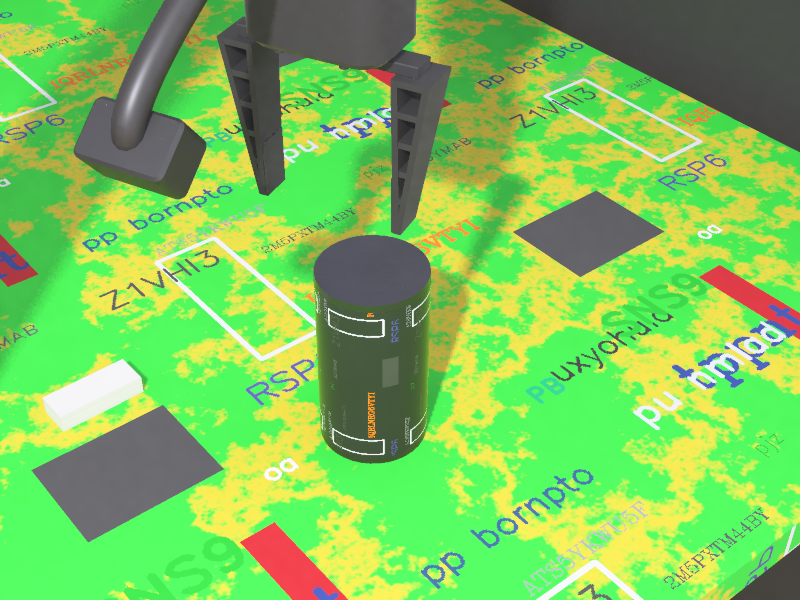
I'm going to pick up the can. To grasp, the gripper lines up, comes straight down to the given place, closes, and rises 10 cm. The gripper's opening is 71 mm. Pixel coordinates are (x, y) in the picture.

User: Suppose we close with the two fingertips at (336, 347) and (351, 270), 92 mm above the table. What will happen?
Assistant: It's held firmly, and lifts cleanly.
